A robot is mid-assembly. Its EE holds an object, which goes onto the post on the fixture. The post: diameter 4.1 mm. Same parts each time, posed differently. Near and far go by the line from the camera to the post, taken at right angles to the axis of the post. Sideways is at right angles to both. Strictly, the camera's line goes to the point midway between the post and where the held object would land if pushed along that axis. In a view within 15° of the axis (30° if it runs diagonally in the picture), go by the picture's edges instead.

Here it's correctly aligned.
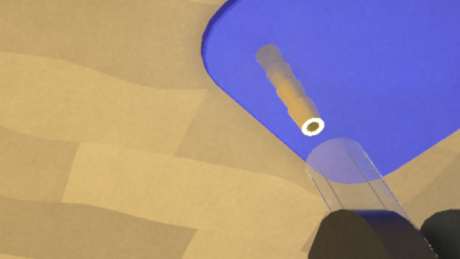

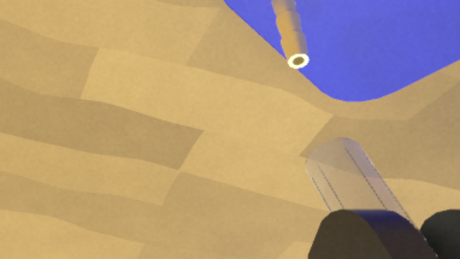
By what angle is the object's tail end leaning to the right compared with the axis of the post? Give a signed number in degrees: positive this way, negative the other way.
11

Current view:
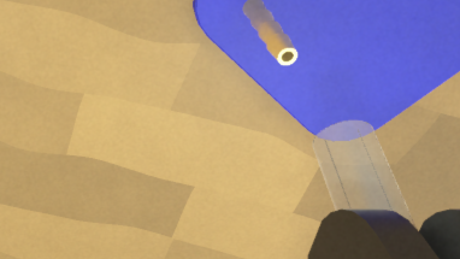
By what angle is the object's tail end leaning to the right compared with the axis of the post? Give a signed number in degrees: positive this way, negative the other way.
-10

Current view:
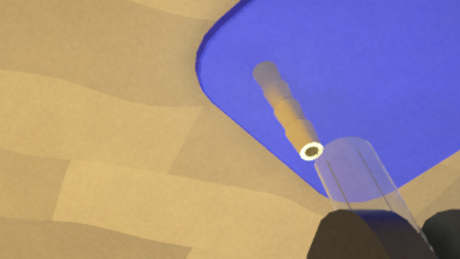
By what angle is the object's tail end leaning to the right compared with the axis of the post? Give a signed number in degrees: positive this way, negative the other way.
-3

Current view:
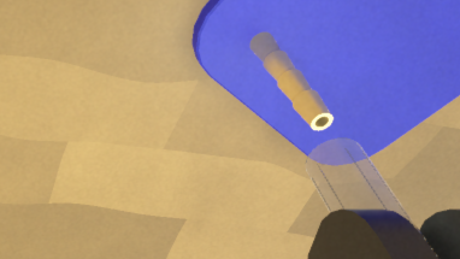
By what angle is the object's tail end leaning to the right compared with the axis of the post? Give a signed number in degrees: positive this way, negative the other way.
-3
